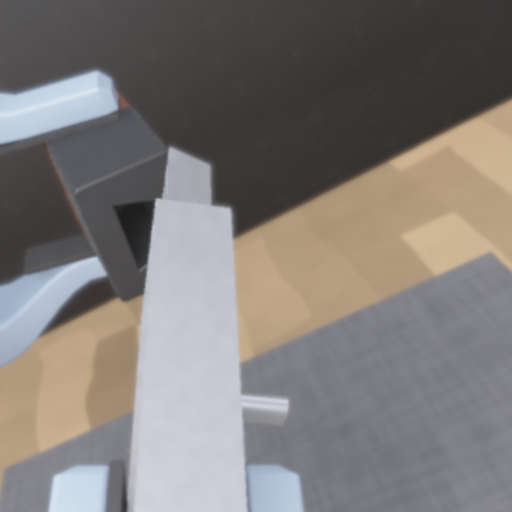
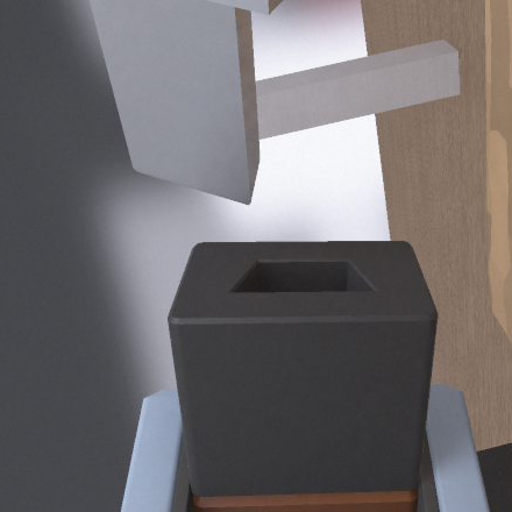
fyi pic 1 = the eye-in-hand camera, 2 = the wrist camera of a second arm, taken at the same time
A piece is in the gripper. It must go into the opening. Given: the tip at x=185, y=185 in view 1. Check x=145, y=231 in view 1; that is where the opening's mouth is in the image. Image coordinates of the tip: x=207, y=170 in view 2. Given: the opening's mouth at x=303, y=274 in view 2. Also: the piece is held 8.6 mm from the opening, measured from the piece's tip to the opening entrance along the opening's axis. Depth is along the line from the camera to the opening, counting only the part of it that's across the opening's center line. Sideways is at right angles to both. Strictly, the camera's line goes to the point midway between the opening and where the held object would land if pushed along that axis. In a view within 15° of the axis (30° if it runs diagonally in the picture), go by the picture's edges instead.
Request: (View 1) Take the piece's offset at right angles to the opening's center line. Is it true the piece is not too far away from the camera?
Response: Yes
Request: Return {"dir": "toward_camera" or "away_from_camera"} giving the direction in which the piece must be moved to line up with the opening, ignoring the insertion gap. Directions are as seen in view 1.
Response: {"dir": "away_from_camera"}
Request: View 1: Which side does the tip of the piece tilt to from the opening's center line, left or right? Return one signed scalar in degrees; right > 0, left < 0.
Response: 21
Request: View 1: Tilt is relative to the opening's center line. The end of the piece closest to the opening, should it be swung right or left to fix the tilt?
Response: It should be swung left.
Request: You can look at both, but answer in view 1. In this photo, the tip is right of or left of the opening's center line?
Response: right
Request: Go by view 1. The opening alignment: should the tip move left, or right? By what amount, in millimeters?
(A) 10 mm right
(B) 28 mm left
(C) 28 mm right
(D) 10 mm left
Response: D
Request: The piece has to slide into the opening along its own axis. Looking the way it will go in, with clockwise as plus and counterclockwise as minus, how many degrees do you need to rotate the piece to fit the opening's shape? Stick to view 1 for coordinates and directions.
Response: -23°
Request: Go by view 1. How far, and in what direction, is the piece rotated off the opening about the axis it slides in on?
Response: 23 degrees clockwise
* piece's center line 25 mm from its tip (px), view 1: x=183, y=284
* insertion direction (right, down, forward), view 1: [-0.38, -0.59, 0.71]
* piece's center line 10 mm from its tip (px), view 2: x=194, y=84
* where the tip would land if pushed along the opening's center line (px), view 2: x=214, y=245
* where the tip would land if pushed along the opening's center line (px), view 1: x=167, y=164
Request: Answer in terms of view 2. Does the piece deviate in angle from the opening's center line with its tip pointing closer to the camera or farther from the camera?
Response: farther
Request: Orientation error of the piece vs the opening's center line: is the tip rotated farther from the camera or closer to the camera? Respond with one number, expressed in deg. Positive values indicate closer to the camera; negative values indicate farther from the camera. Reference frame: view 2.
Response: -22
